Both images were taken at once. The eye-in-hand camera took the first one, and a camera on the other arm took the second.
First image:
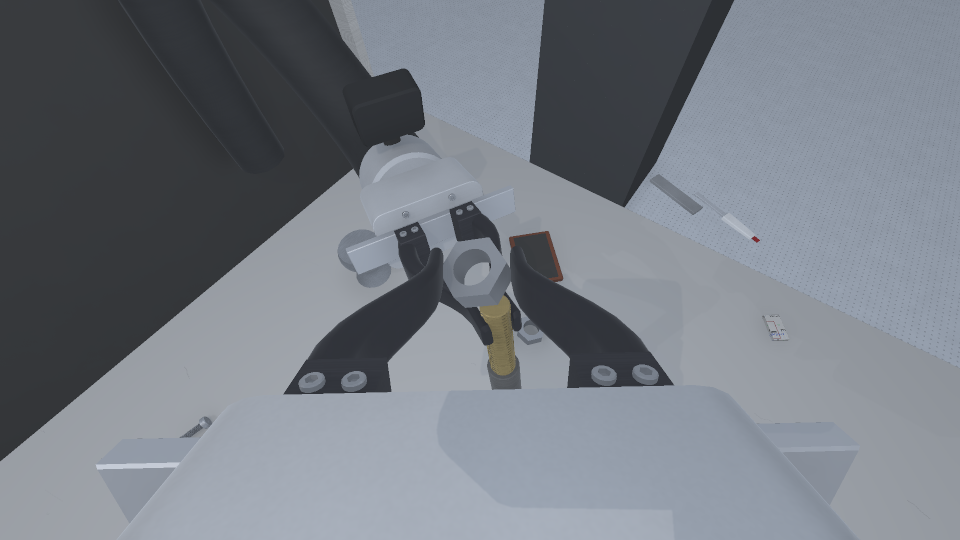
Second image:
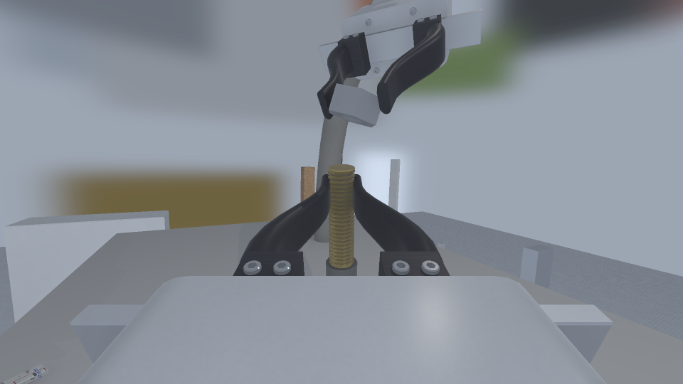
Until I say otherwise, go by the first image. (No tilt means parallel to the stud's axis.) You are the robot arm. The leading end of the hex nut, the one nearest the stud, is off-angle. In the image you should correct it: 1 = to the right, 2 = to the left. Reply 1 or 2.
2
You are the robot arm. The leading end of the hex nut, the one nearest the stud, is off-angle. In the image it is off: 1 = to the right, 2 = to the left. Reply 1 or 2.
1
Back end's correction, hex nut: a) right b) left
a
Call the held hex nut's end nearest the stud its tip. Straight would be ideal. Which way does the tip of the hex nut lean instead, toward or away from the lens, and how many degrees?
Away from the lens, 16°
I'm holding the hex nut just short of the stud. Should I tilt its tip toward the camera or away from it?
Toward the camera.
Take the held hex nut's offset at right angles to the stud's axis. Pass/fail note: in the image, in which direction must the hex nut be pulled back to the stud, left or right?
Right
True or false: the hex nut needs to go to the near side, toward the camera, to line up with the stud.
False
